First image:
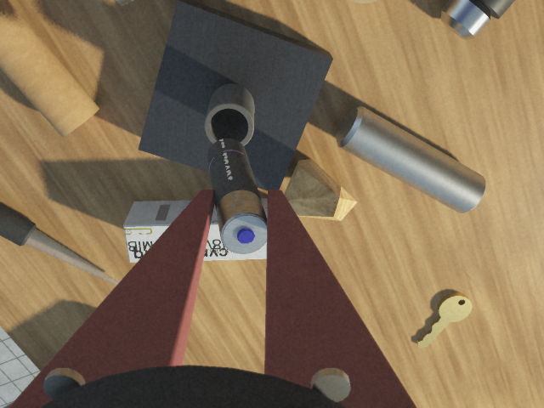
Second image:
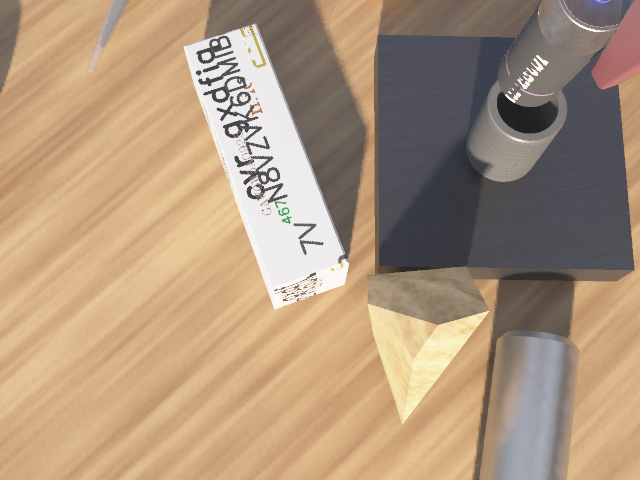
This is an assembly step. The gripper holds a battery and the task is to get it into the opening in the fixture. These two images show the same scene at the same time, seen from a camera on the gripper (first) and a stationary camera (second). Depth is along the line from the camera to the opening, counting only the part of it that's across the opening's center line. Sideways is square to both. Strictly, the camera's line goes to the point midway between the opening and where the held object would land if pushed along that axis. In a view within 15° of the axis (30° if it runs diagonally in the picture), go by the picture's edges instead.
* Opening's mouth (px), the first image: (229, 127)
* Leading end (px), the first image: (226, 155)
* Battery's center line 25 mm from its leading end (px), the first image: (235, 190)
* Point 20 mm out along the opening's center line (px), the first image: (226, 145)
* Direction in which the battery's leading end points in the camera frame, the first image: [-0.18, -0.52, 0.83]
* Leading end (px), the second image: (529, 75)
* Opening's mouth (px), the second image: (527, 104)
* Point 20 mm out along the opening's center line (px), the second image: (550, 66)
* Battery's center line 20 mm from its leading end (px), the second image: (553, 47)
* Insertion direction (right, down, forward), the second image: [-0.02, 0.27, 0.96]
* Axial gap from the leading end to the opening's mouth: 18.3 mm
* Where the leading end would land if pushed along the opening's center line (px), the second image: (510, 109)
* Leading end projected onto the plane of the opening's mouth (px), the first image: (229, 138)
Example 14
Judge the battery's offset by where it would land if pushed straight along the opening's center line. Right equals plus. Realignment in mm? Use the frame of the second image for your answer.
3.0 mm
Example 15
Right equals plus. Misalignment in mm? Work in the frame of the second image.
-3.0 mm
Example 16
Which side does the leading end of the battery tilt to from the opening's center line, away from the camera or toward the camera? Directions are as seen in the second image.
Away
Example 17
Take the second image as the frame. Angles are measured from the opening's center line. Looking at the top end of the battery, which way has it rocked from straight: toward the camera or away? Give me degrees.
Toward the camera, 9°
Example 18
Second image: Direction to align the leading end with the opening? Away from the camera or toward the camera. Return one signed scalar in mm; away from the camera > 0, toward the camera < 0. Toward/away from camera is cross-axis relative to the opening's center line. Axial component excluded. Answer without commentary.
3.4
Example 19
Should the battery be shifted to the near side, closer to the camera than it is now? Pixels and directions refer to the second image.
No
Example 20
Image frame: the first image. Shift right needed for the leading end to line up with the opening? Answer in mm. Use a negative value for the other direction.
-0.6
